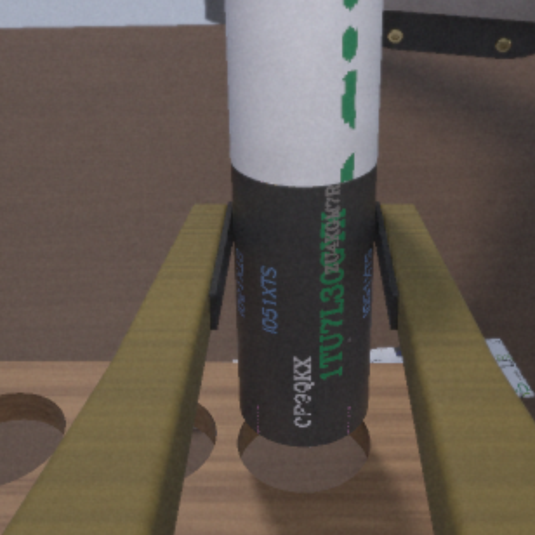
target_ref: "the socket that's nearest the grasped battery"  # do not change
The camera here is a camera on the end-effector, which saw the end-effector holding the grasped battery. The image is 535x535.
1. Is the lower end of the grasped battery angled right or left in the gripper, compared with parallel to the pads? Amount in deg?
0°
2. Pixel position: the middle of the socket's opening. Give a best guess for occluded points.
[303, 439]
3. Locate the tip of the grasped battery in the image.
[303, 401]
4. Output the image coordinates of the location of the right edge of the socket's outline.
[370, 439]
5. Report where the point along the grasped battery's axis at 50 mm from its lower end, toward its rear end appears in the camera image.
[304, 110]
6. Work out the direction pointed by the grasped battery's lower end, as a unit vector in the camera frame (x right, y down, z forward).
[0.00, 0.94, 0.34]
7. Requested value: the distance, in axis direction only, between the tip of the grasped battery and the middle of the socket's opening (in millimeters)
8.3 mm
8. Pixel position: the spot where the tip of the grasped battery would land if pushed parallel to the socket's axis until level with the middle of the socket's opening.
[304, 441]
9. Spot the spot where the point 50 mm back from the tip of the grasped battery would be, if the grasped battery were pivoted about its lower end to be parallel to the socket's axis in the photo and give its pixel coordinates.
[303, 110]
